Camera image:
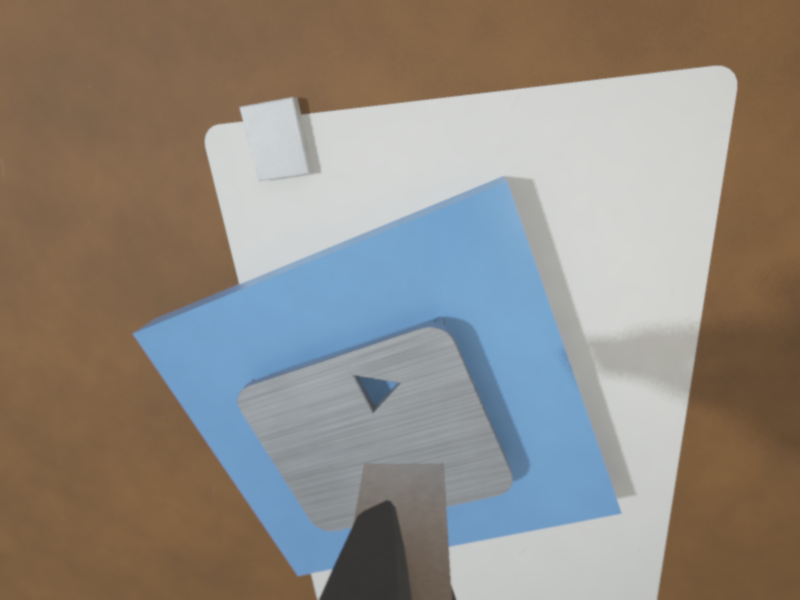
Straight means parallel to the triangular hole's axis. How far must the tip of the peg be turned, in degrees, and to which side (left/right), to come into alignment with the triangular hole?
4 degrees, right
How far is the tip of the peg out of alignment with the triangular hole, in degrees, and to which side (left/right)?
4 degrees, left
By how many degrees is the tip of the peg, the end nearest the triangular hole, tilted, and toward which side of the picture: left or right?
4° to the left
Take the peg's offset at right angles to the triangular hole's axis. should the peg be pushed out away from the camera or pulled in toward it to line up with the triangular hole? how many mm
pushed out away from the camera, 31 mm
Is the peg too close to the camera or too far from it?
Too close
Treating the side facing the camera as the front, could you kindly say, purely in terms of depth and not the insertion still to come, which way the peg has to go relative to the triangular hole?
Toward the back
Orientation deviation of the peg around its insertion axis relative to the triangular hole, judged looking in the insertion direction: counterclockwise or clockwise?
counterclockwise
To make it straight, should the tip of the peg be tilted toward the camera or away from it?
The tip should be tilted 3° toward the camera.
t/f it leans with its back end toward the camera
true
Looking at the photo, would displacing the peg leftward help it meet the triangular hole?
Yes
